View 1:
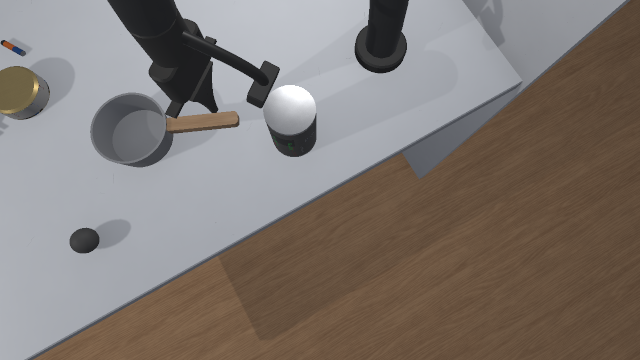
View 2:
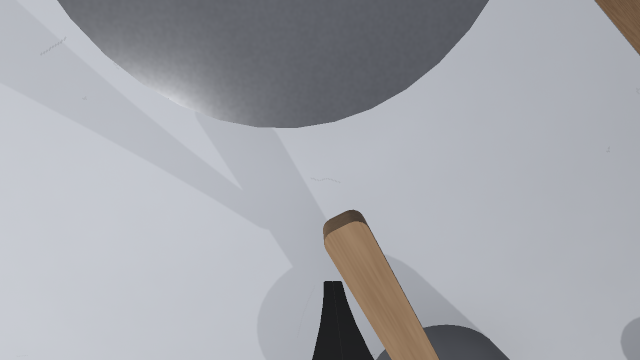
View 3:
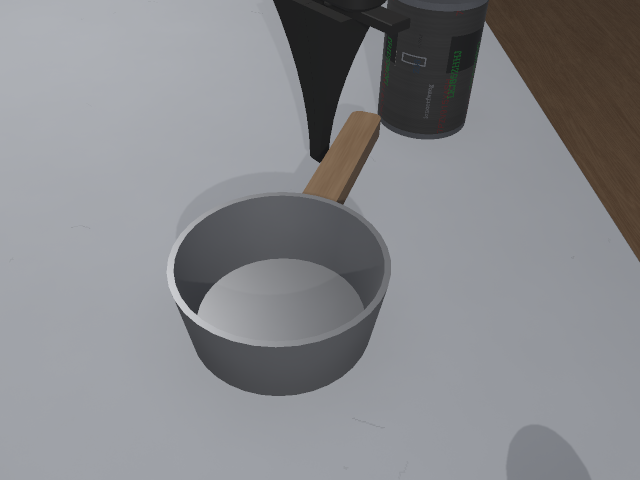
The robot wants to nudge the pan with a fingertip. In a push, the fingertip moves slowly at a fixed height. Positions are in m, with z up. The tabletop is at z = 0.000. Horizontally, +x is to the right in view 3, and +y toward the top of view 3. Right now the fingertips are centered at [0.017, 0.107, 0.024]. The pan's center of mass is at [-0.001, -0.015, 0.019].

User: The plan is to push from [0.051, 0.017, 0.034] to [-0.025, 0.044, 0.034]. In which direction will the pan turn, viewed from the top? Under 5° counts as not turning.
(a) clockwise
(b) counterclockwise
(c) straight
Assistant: b
